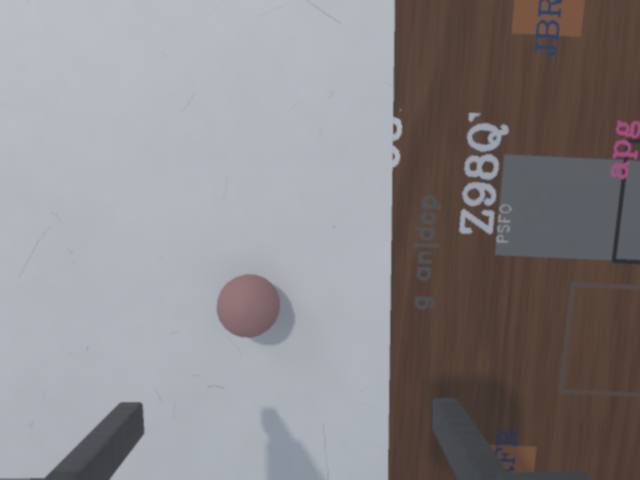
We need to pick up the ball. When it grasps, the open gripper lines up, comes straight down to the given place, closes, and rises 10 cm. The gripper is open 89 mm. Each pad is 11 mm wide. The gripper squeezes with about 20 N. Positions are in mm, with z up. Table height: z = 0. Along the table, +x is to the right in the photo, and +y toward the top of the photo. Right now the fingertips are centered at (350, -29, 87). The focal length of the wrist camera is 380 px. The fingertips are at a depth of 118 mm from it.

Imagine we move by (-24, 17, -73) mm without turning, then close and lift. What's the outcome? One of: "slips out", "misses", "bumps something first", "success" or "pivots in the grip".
success

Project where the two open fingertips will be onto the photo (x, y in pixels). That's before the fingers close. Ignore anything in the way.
(162, 303) and (341, 301)

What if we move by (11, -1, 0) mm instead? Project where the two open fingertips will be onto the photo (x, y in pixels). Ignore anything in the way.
(181, 419) and (466, 415)

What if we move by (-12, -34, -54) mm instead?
(176, 420) and (368, 418)

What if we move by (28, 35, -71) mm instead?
(265, 267) and (447, 264)

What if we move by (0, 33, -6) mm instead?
(149, 306) and (428, 303)
